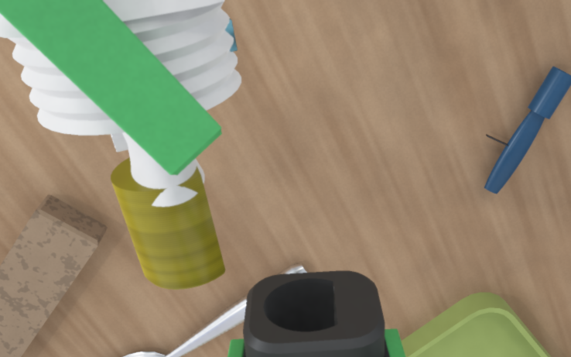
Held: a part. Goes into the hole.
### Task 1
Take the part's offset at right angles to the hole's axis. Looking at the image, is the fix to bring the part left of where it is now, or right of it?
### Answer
The fix is to bring it right.

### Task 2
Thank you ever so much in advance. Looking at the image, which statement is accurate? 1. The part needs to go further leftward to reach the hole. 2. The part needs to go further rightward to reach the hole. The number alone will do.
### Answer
2

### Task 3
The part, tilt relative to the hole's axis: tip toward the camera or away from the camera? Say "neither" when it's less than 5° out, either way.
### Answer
neither

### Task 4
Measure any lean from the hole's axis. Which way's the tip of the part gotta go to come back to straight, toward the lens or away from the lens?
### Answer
Toward

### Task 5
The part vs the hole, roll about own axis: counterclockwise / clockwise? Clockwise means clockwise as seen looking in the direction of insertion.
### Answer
counterclockwise

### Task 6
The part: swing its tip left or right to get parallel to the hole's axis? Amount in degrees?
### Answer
left, 5°

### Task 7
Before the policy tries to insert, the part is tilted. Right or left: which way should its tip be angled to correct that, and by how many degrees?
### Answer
Left, 5 degrees

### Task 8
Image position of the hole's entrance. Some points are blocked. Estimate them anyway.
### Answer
(309, 303)

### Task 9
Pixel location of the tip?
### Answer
(191, 261)

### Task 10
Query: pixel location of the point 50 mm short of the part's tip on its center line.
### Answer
(122, 23)

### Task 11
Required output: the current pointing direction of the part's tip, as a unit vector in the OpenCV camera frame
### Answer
[0.09, 0.84, 0.54]

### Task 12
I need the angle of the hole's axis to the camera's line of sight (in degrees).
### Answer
55°

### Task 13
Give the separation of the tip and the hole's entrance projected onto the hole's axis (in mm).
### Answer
12.2 mm

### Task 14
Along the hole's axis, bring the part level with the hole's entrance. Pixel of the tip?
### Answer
(199, 307)

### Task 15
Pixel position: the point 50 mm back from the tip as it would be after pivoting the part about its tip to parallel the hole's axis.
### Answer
(151, 17)
